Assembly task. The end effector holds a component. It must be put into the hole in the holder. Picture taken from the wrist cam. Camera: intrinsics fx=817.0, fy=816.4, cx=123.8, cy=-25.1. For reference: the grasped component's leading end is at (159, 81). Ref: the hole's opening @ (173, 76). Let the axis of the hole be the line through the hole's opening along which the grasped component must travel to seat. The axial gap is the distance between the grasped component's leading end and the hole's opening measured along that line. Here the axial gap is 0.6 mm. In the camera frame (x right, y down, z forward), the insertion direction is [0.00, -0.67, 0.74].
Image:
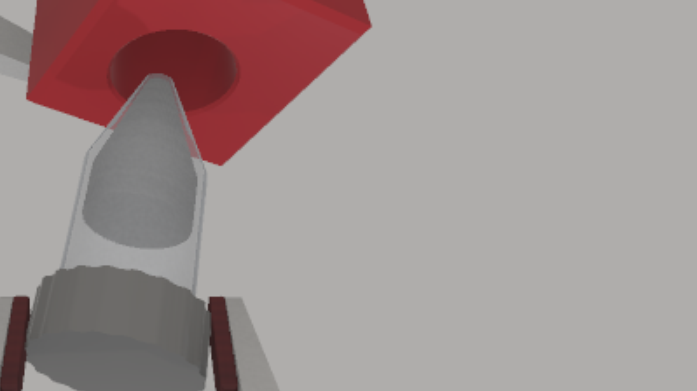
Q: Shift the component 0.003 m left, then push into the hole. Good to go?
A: Not yet. That move goes the wrong way. Tilt the component's back end 9° right and 3° toward the camera, pivoting on its tip. Shift the component 0.003 m right. Then push it straight in.
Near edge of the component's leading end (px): (158, 73)
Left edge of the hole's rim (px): (110, 79)
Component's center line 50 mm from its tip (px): (116, 349)
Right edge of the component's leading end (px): (173, 83)
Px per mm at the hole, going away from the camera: 3.5
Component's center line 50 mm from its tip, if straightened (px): (170, 345)
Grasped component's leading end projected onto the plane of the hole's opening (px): (159, 79)
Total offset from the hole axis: 0.003 m
